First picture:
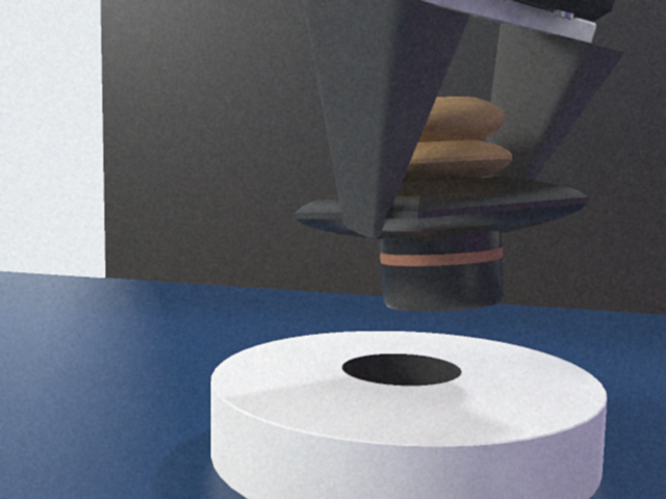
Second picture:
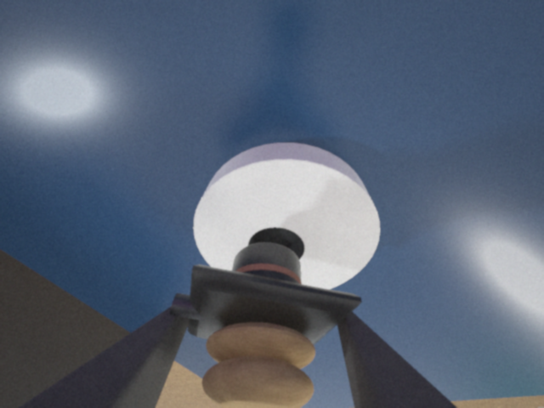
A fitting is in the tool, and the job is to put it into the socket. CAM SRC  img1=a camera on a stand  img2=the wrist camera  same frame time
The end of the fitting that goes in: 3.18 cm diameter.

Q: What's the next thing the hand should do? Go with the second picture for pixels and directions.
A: Tilt the fitting's back end 5 deg closer to the camera, pivoting on its tip. Shift the fitting 4.1 mm right and 10.2 mm farther from the camera. Then guide it straight in.
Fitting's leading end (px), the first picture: (443, 302)
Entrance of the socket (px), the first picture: (401, 368)
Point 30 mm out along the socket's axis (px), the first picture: (404, 259)
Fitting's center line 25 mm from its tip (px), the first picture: (438, 208)
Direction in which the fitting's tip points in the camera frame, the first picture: [0.06, 1.00, 0.08]
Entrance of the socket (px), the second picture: (276, 248)
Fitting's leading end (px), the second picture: (267, 262)
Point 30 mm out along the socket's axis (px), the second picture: (273, 296)
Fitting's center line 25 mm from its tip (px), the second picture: (263, 316)
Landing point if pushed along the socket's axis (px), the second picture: (269, 235)
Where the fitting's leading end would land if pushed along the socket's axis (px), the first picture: (440, 373)

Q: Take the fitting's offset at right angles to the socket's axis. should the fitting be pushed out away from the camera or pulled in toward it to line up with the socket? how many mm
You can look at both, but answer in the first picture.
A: pushed out away from the camera, 2.7 mm

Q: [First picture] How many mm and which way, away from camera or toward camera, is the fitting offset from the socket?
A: 2.7 mm toward the camera.
